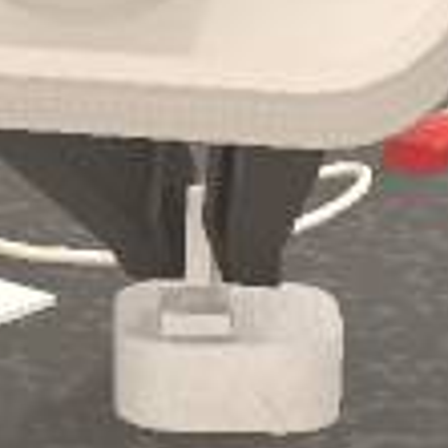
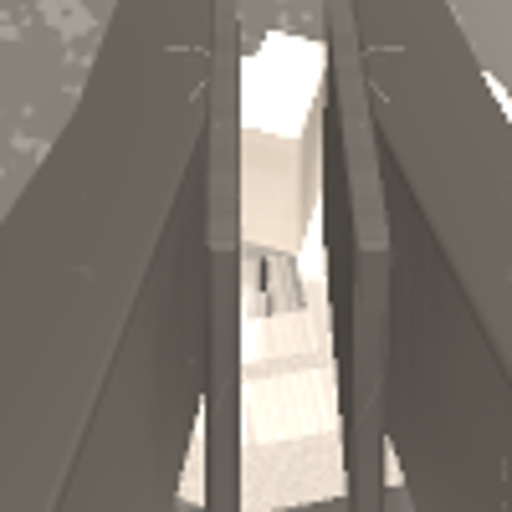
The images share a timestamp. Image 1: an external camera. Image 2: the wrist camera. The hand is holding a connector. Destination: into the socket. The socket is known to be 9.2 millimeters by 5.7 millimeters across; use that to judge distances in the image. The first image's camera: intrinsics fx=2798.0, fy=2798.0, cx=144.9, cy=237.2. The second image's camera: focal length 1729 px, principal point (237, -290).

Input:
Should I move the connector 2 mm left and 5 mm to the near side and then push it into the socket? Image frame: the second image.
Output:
Not yet. Swing the connector's tail end 7° to the near side, pivoting on its tip. Turn it 29° counterclockwise, as seen from its tail end. Then make that move, and slide it straight in.

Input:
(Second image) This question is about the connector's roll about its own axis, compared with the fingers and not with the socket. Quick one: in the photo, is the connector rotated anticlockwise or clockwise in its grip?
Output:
It's rotated clockwise in its grip.

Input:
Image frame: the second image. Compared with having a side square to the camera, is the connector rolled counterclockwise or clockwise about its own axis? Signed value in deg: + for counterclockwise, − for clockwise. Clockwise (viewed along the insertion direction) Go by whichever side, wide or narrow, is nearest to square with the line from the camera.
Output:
-18
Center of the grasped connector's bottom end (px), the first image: (207, 283)
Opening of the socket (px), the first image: (194, 299)
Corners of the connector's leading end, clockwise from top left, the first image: (184, 286), (205, 278), (230, 281), (210, 288)
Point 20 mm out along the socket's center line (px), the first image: (198, 202)
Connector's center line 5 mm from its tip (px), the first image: (208, 258)
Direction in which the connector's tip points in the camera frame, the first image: [-0.02, 0.98, 0.18]
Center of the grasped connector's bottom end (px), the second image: (285, 209)
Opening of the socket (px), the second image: (267, 268)
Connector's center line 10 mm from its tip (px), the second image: (284, 146)
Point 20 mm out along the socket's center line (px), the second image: (270, 163)
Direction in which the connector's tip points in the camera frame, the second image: [0.03, 0.77, 0.64]
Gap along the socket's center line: 2 mm
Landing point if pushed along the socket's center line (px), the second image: (284, 219)
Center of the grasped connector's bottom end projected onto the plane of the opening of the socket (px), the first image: (207, 292)
